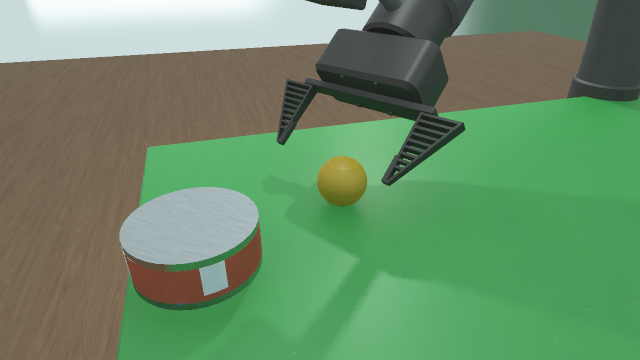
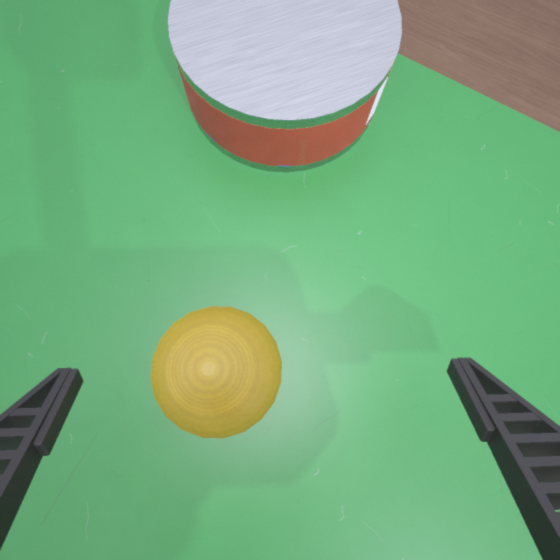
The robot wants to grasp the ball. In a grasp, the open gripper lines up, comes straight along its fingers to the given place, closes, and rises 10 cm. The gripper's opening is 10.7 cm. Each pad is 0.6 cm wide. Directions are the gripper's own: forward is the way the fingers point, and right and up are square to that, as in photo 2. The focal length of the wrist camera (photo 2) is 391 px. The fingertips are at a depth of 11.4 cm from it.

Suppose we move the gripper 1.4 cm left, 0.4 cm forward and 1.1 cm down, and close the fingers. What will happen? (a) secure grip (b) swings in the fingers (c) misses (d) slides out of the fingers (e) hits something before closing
a
